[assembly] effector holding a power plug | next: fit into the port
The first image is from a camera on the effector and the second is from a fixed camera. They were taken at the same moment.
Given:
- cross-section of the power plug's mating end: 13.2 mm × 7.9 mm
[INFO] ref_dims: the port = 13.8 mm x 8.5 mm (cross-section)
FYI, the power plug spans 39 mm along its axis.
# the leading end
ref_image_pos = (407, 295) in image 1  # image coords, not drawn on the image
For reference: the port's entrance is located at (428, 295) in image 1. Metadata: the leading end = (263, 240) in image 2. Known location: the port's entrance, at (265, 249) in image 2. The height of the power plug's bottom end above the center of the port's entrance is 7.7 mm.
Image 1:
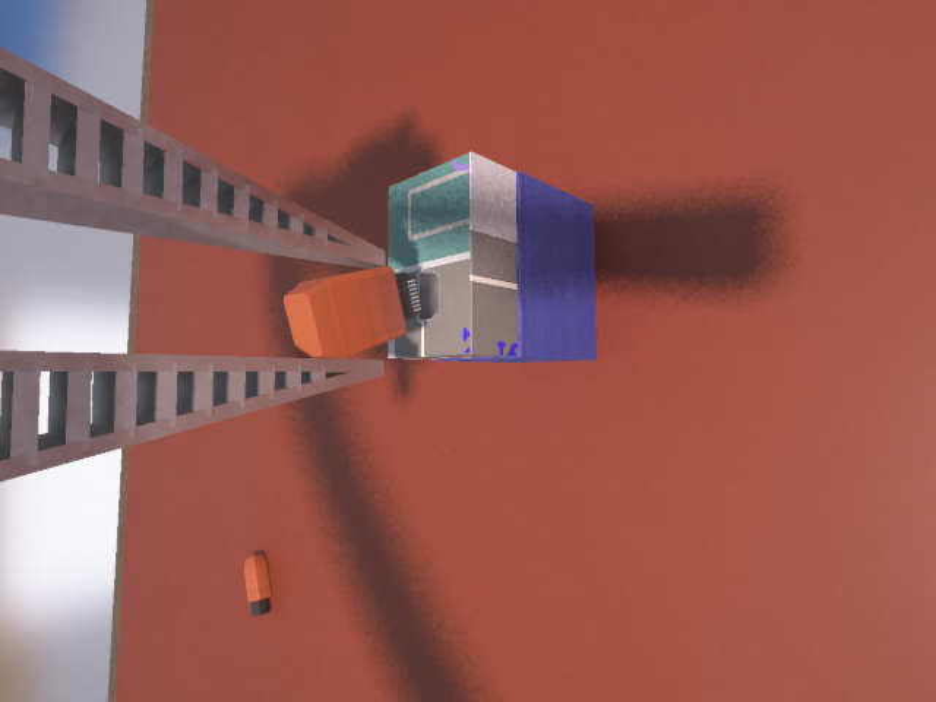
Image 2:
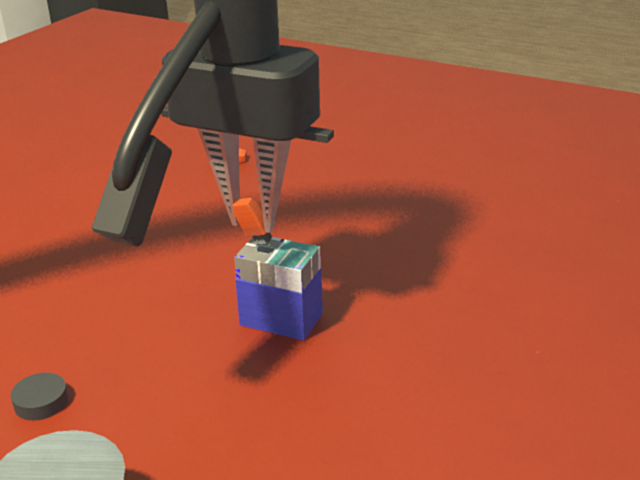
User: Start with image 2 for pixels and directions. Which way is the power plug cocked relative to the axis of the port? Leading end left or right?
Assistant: Right

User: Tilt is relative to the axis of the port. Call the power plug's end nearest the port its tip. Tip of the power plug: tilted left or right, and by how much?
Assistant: Right by 21.3°

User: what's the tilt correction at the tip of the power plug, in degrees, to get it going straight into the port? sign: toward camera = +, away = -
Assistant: +2.5°
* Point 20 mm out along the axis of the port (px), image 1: (372, 287)
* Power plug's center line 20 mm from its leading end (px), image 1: (360, 309)
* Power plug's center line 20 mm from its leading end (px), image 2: (252, 221)
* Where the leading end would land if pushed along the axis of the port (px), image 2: (264, 249)
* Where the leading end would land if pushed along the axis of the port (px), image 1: (428, 298)
